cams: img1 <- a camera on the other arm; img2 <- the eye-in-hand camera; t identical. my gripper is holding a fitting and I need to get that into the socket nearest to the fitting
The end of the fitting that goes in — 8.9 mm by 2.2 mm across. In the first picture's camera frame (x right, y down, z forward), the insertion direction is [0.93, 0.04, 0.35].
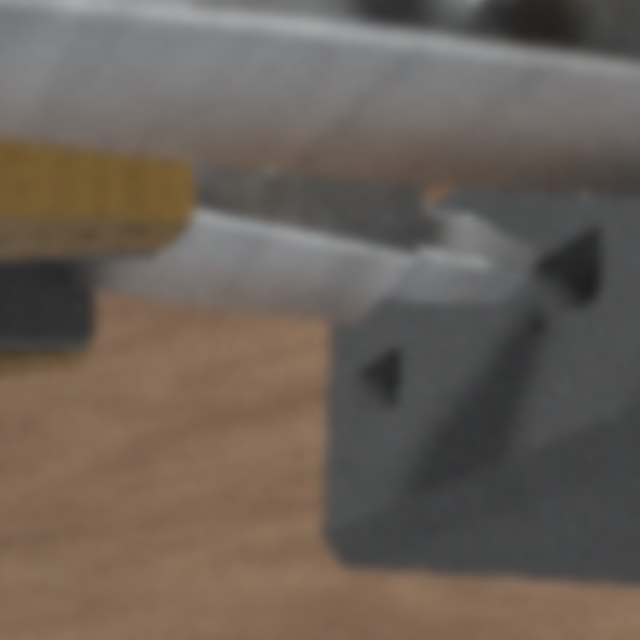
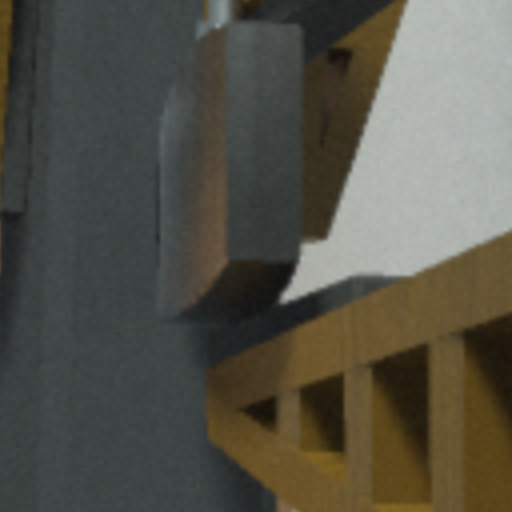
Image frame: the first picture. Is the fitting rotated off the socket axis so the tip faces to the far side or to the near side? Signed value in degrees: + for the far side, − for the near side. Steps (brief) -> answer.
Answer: If it were straight, the fitting would be seen about 73° from end-on
It's seen about 78° from end-on
Its back end leans 78 - 73 = 5° to the far side, so its tip points to the near side
Answer: -5

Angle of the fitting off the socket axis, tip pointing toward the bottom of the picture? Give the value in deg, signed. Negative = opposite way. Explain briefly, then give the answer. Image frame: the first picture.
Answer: Tip at [518, 276]
10 mm back along its center line: [308, 232]
If it were straight, that would be at [308, 256]
The difference has a component of 23.4 px toward the top of the picture
At about 22.06 px/mm, that's 23.4 / 22.06 = 1.1 mm
Its back end leans asin(1.1 / 10) = 6° that way, so its tip points toward the bottom of the picture
Answer: 6

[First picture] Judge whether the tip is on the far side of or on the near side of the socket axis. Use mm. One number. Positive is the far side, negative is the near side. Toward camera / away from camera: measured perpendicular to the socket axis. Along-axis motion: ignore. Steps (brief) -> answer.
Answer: The first picture: tip at [518, 276], socket at [565, 280]
The second picture: tip at [178, 236], socket at [179, 217]
Let g be the gap along the axis, d the offset away from the first picture's camera, and s the offset downward in the first picture
s ≈ 0.0 mm
In the first picture it looks 2.2 mm out along the axis: 0.95 g + 0.31 d = 2.2
In the second picture it looks -1.0 mm out along the axis: 0.31 g - 0.78 d + 0.55 s = -1.0
Solving: g = 1.7 mm, d = 1.9 mm
Answer: 1.9
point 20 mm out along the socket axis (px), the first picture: [132, 240]
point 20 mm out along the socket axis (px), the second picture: [248, 161]
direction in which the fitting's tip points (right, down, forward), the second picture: [-0.07, 0.01, 1.00]
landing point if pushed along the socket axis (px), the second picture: [173, 240]
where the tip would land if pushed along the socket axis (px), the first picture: [552, 279]
